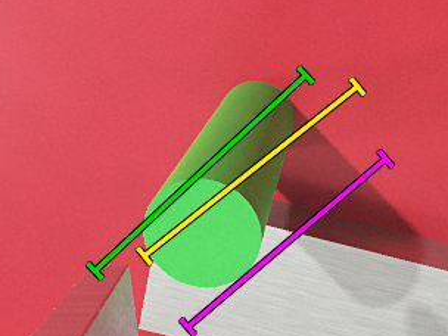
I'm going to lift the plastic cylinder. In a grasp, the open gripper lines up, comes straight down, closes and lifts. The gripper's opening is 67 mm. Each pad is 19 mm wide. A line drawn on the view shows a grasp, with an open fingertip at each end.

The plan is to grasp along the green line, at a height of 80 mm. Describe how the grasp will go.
It's held firmly, and lifts cleanly.
